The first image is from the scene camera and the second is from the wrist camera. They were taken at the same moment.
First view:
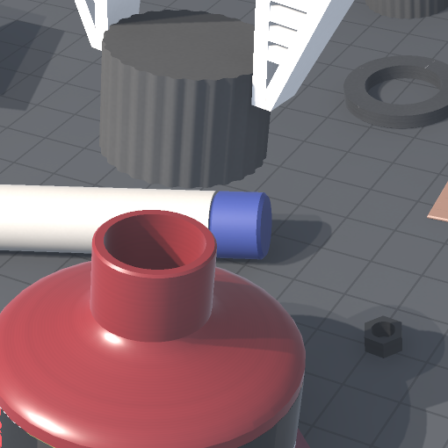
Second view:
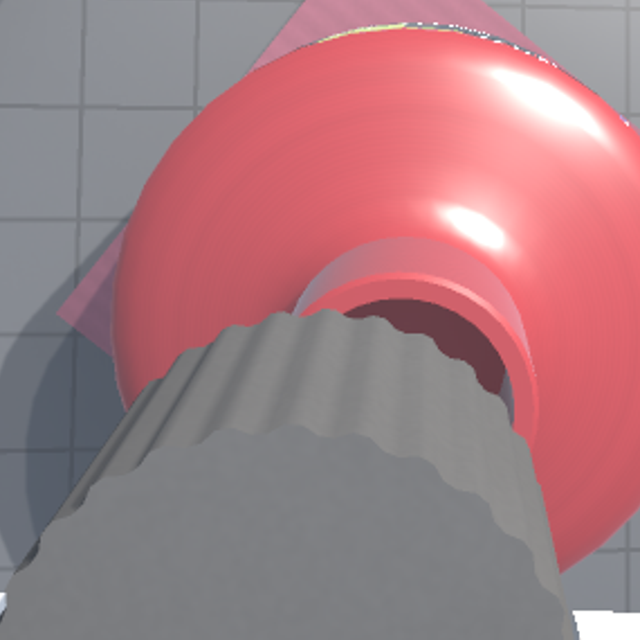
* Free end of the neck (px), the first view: (155, 241)
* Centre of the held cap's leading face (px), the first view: (183, 146)
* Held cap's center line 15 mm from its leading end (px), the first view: (187, 80)
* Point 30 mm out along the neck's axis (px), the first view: (162, 116)
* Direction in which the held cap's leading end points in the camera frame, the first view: [-0.12, 0.87, 0.47]
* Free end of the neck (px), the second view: (400, 410)
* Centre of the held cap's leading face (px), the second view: (319, 531)
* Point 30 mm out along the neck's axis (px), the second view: (385, 559)
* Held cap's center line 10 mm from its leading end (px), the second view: (305, 600)
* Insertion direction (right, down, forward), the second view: [-0.01, -0.08, 1.00]
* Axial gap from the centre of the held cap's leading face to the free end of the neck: 2.47 cm
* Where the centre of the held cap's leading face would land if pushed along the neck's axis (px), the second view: (345, 414)
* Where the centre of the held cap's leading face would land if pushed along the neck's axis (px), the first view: (177, 248)
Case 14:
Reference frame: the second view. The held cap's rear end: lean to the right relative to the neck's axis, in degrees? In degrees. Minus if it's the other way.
1
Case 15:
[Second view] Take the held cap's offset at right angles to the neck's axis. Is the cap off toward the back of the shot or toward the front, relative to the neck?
Toward the back
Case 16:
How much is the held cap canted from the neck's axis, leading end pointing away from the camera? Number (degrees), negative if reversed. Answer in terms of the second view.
0
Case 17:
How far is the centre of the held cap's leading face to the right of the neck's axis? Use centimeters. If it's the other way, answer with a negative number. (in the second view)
-0.51
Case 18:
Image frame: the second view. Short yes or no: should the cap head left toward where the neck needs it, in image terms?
No
